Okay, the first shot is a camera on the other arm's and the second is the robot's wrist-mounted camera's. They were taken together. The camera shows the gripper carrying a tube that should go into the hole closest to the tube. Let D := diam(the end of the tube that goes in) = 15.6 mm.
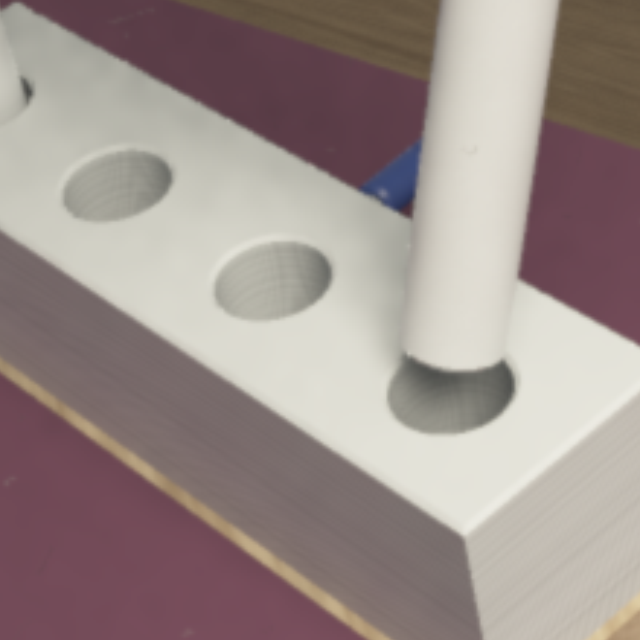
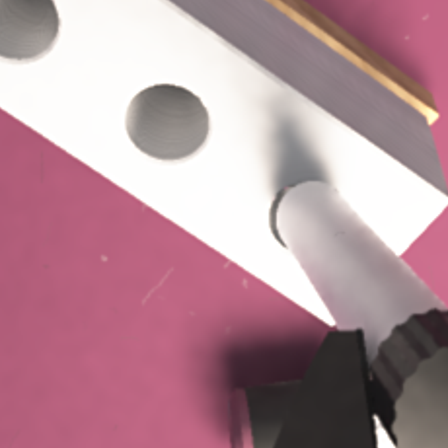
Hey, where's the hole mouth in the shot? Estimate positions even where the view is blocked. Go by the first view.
(450, 385)
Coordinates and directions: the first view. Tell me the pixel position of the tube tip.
(451, 348)
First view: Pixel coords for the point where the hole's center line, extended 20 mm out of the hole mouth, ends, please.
(431, 281)
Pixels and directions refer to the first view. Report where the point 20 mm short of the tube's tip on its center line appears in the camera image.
(468, 223)
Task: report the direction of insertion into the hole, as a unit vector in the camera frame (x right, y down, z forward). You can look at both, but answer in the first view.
[0.19, 0.75, 0.64]
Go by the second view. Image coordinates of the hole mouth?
(309, 221)
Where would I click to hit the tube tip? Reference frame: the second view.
(310, 215)
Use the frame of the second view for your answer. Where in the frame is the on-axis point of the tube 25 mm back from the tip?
(341, 255)
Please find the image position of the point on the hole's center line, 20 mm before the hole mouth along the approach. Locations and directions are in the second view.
(311, 279)
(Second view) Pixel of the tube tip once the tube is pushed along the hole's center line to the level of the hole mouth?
(310, 206)
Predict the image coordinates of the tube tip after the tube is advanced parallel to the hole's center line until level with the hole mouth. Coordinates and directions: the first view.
(454, 366)
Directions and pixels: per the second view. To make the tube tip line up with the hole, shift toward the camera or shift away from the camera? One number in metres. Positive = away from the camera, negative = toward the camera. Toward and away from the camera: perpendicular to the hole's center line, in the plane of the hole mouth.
0.0038
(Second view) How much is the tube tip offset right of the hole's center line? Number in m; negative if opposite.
0.0003
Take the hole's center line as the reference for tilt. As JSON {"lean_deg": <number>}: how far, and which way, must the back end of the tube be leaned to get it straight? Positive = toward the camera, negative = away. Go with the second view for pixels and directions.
{"lean_deg": -15.9}
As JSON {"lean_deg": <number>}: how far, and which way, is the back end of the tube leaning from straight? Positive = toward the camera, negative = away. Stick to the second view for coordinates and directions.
{"lean_deg": 15.9}
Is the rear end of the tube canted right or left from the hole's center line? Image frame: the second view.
Right
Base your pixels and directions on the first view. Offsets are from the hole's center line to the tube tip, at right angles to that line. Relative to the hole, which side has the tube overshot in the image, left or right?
Right
